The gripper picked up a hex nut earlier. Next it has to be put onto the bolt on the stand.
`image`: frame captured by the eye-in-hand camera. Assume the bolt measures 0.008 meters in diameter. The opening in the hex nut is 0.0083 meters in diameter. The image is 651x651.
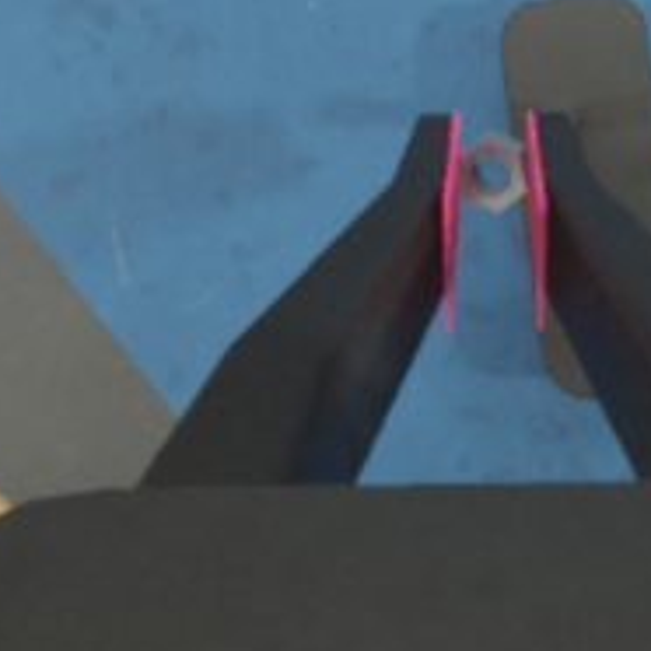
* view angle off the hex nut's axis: 25°

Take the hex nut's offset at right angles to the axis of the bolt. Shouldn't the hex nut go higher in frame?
Yes

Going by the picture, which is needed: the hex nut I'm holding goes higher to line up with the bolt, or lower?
higher

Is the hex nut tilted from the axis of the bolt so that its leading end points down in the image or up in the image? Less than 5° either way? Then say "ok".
up
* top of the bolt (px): (559, 116)
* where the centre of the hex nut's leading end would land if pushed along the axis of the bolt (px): (502, 163)
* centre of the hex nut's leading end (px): (498, 164)

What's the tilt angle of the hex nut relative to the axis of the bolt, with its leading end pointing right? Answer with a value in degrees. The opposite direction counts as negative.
5
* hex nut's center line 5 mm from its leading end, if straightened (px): (494, 165)

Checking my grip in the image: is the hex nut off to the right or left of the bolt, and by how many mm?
Left, 12.0 mm
